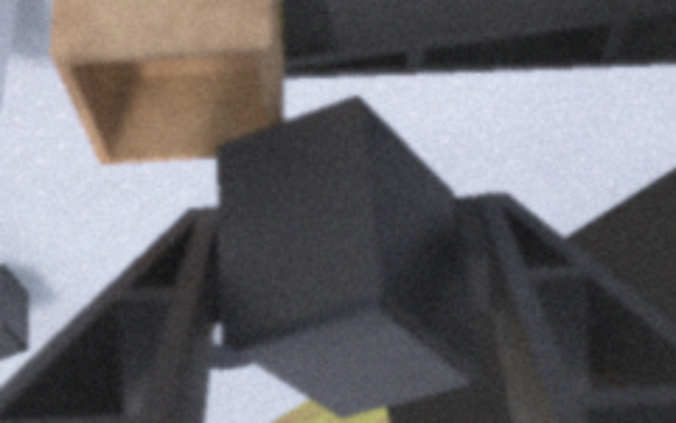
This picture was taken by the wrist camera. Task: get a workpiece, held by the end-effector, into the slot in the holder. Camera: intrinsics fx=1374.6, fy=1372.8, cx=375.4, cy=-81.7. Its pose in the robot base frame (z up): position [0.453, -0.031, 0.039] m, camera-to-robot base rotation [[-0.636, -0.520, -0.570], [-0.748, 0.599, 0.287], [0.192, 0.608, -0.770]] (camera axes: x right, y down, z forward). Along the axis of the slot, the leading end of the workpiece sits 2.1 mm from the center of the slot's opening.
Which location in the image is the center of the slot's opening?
(177, 111)
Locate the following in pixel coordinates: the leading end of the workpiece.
(339, 161)
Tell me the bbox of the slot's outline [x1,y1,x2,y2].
[68, 54, 272, 161]
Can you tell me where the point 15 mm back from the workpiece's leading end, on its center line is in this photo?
(351, 295)
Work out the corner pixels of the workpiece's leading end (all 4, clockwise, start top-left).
(229, 139), (355, 94), (441, 182), (325, 220)
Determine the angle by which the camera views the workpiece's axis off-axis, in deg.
59.7
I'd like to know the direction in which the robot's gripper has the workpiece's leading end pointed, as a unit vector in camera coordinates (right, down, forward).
[-0.10, -0.76, 0.64]
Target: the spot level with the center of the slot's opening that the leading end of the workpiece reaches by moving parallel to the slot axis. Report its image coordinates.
(338, 142)
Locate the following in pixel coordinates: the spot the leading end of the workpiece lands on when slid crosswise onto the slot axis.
(177, 131)
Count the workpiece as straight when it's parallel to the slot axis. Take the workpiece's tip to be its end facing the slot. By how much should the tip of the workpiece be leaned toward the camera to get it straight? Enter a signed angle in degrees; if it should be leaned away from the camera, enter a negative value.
9.0°
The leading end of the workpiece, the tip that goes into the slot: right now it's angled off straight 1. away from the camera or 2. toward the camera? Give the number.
1
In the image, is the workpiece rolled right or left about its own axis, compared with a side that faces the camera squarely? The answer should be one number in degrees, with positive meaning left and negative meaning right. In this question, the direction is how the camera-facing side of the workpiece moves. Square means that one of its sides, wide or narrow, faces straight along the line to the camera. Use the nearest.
+24.6
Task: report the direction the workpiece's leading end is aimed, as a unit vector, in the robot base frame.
[0.09, -0.20, -0.98]
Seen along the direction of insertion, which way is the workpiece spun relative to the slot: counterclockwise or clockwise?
It's spun counterclockwise.
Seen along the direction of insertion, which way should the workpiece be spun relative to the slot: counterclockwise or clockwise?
It should be spun clockwise.
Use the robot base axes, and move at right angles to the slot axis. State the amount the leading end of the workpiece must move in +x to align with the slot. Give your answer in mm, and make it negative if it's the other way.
+17.6
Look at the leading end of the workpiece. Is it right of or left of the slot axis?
right
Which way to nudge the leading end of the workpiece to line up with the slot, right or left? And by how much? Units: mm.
16.2 mm left
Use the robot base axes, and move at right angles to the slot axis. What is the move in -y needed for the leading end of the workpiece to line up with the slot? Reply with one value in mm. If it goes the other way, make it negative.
-6.2
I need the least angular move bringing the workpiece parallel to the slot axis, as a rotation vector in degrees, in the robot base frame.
[-7, -6, 0]
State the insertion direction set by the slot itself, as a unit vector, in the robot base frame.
[0.18, -0.31, -0.93]
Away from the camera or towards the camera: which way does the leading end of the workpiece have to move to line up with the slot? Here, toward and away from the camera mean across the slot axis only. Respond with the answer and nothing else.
towards
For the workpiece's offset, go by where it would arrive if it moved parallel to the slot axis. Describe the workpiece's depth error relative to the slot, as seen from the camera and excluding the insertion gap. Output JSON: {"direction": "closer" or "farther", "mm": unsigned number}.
{"direction": "farther", "mm": 9.4}
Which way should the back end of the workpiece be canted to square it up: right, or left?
It should be canted left.
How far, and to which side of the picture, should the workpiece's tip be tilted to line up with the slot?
1.5° to the right
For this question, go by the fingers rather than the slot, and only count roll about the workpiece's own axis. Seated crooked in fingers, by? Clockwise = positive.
-25.8°
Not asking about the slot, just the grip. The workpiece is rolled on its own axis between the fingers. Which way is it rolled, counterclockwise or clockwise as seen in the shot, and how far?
Counterclockwise, 25.8°
